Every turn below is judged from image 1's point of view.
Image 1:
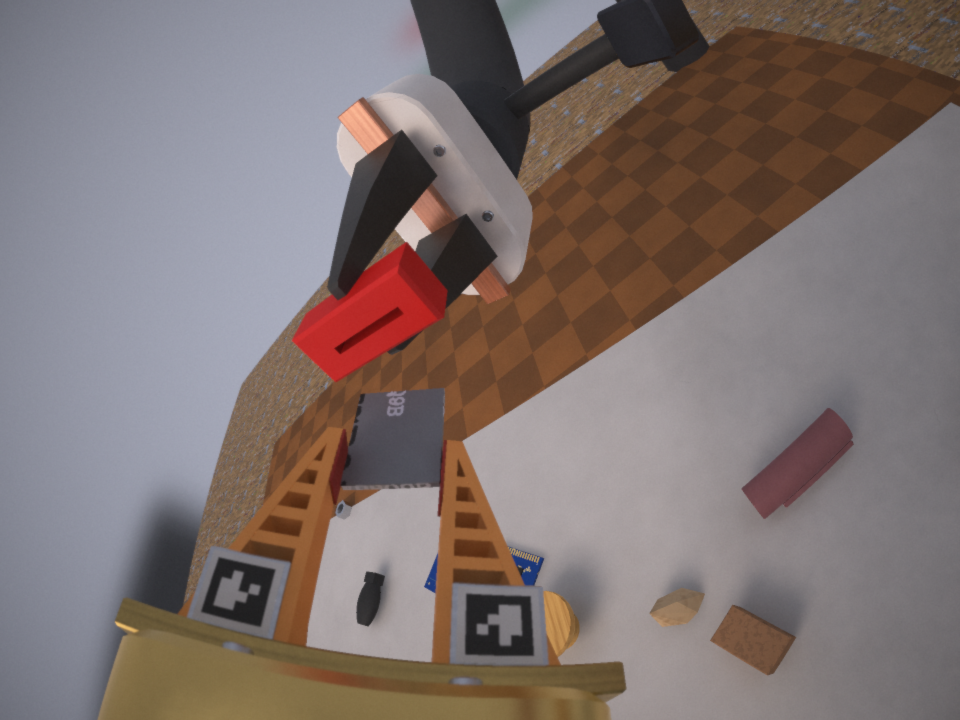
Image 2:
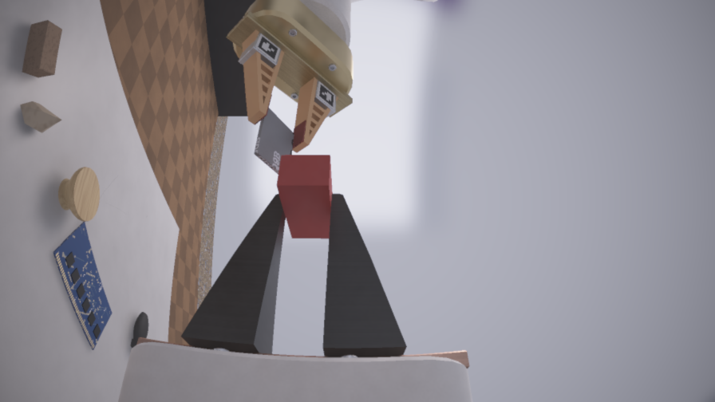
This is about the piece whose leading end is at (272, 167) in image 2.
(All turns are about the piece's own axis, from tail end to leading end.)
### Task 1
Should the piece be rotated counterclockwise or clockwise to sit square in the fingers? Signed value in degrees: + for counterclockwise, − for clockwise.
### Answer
-12
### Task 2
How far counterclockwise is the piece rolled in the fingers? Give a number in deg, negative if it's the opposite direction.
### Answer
+12
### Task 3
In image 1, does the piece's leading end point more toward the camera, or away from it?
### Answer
away
